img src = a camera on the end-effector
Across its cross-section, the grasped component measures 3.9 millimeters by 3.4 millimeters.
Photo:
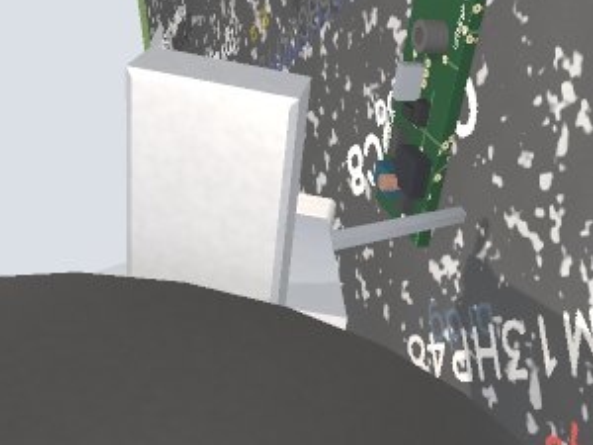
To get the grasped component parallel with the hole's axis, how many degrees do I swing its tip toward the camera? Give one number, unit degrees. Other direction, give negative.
20

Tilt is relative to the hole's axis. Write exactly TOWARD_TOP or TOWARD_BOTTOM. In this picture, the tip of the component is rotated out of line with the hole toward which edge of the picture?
TOWARD_TOP

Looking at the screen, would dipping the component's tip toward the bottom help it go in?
Yes

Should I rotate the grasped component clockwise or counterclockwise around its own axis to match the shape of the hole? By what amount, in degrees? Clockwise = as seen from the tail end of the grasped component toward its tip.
Hard to tell from this view: somewhere between 29° clockwise and 23° counterclockwise. I'd look again from closer, or from another side.

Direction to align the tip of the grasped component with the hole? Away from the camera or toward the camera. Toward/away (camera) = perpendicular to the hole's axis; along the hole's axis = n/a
Away

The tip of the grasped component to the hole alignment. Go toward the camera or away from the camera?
Away

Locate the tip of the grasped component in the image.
[460, 214]

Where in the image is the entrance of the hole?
[419, 36]

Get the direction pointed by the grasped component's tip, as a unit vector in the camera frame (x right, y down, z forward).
[0.62, -0.19, 0.76]

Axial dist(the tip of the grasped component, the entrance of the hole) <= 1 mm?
Yes

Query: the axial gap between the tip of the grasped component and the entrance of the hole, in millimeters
0.7 mm

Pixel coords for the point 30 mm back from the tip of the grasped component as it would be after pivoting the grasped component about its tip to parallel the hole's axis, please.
[330, 223]

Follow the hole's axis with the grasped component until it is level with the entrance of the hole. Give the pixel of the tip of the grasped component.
[462, 214]
